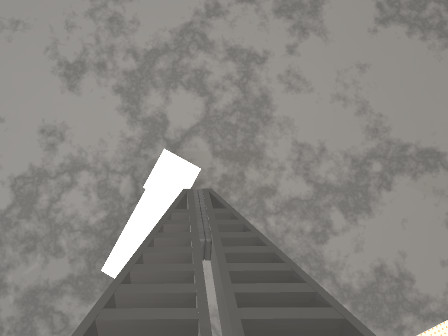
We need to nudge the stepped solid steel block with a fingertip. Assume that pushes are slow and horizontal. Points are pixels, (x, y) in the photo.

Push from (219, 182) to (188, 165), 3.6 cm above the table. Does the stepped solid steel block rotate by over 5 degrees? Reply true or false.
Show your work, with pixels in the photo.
In the photo, it goes mostly left.
The center of mass is at (161, 195).
The push's line passes above the center of mass.
Pushing left, above the center of mass, turns it counterclockwise.
Answer: true
